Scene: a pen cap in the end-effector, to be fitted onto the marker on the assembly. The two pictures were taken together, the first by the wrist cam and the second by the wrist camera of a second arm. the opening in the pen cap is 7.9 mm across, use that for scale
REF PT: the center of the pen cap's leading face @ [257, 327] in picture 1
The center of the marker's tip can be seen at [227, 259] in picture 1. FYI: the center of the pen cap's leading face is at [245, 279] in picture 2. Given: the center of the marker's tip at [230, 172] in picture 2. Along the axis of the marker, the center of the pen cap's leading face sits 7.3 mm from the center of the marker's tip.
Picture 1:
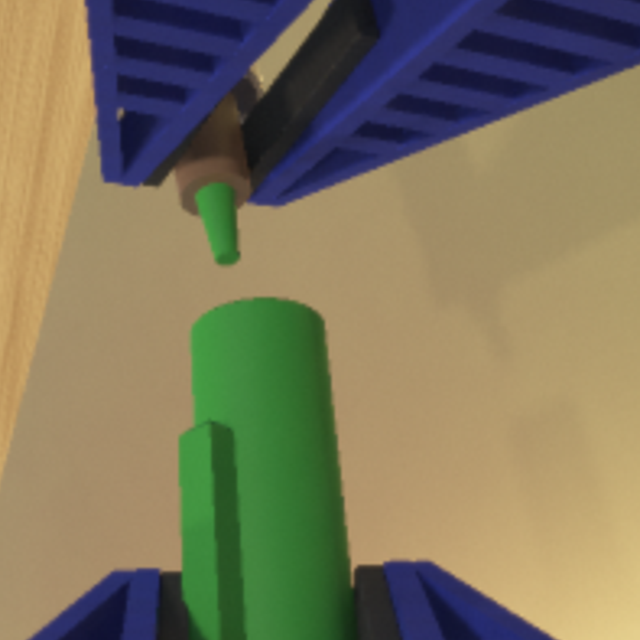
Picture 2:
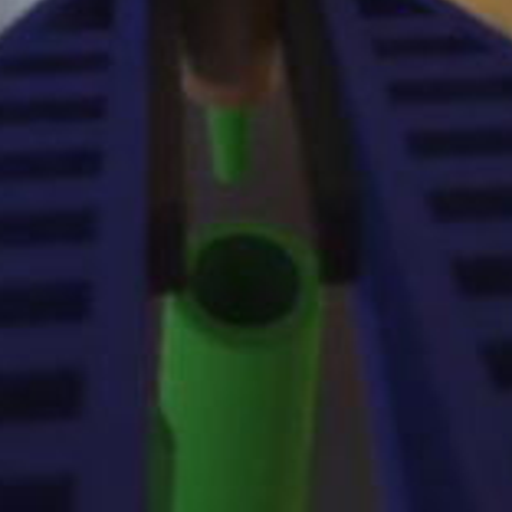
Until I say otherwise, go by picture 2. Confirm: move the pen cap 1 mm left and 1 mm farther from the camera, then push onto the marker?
No. Swing the pen cap's tail end 3.8° right and 6.8° closer to the camera, pivoting on its leading end. Then make that move, and slide it straight on.
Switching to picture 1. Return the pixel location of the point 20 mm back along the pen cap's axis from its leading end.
[276, 583]
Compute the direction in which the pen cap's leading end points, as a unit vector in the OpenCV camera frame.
[-0.07, -0.82, 0.57]
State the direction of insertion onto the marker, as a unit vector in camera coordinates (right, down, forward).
[-0.17, -0.76, 0.63]
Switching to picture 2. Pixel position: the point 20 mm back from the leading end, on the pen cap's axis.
[228, 501]
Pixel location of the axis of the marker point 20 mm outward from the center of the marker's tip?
[233, 430]
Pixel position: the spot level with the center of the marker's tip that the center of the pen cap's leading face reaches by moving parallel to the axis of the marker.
[244, 182]
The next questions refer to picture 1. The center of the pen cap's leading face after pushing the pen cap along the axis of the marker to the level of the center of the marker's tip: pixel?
[242, 253]
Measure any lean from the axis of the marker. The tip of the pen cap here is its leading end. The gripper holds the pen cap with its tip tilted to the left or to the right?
The tip is tilted to the right.
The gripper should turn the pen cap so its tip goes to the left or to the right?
So the tip goes to the left.
